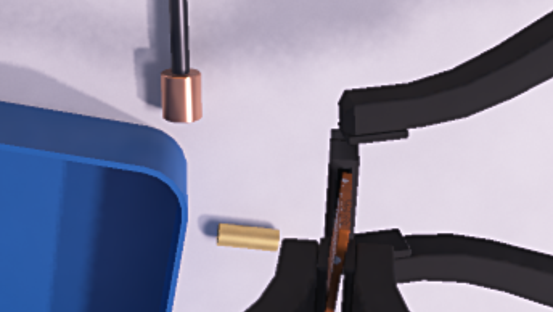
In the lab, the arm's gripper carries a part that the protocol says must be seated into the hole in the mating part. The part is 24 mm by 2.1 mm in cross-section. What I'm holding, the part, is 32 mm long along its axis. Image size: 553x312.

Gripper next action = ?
Turn the part 5° anticlockwise, as seen from its back end. Then slide it straight in.

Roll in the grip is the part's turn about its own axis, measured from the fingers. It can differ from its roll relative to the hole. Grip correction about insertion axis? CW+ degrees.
-5°
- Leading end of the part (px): (339, 220)
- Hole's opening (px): (340, 218)
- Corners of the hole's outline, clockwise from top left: (338, 168), (349, 169), (342, 266), (331, 265)
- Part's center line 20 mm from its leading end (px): (336, 257)
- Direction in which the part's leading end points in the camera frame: [0.08, -0.44, 0.89]
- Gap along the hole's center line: 1 mm
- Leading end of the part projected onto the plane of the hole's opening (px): (339, 219)
